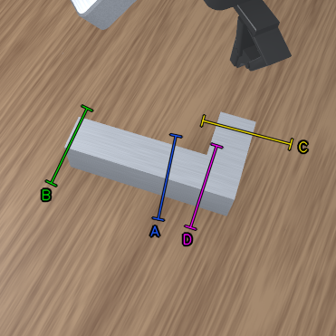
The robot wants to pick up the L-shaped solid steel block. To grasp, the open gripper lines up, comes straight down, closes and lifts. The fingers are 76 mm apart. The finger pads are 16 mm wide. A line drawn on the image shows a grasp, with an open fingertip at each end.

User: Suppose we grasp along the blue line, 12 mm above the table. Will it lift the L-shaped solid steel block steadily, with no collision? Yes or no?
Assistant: Yes
